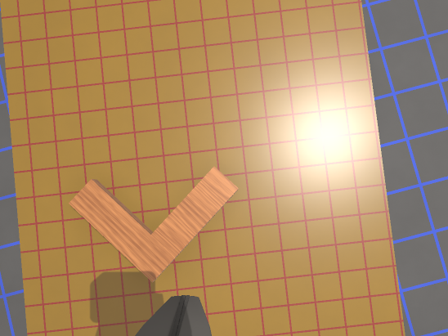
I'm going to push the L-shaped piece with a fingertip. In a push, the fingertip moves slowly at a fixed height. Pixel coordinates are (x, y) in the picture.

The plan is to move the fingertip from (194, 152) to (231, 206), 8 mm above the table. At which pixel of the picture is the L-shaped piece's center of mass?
(155, 221)

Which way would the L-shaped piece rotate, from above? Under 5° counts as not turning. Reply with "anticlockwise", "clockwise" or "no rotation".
clockwise
